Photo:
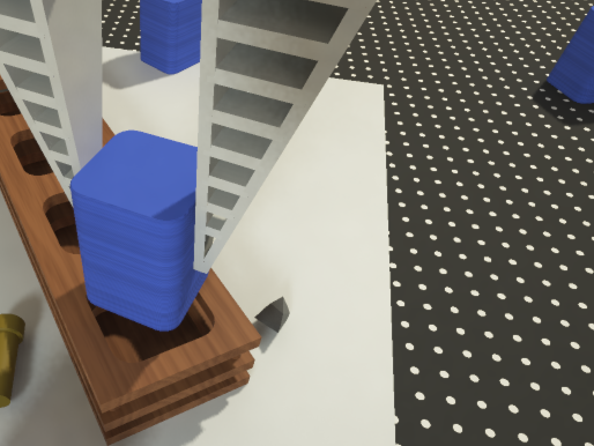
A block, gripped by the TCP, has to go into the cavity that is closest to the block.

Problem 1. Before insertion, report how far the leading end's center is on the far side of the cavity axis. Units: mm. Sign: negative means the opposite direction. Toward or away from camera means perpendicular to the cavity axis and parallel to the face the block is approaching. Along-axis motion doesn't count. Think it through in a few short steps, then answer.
Leading end at x=148, y=282, cavity at x=149, y=306
Gap along the axis ≈ 8.2 mm
Pushed straight in, it lands at x=148, y=296
Its miss has a component of 10.1 px away from the camera
Scale that way ≈ 2.16 px/mm
Offset = 10.1 / 2.16 = 4.7 mm
Final answer: +4.7
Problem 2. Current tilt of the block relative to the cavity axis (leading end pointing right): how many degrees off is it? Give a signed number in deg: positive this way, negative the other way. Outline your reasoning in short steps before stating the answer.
Leading end at x=148, y=282
30 mm back along its center line: x=148, y=219
If it were straight, that would be at x=148, y=221
The difference has a component of 0.6 px left
At about 3.18 px/mm, that's 0.6 / 3.18 = 0.2 mm
Its top leans asin(0.2 / 30) = 0° that way
Final answer: 0
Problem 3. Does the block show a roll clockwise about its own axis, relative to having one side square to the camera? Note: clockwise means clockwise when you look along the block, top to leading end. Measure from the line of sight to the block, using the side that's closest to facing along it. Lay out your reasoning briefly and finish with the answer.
Across its leading end, its midline runs from x=105, y=266 to x=194, y=299
Square to the camera, that would run from x=99, y=283 to x=198, y=281
So it's rolled about 28° clockwise
Final answer: Yes
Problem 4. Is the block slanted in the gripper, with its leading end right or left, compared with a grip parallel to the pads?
Right
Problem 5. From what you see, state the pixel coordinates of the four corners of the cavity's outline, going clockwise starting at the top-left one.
x=79, y=286, x=173, y=254, x=223, y=328, x=120, y=369
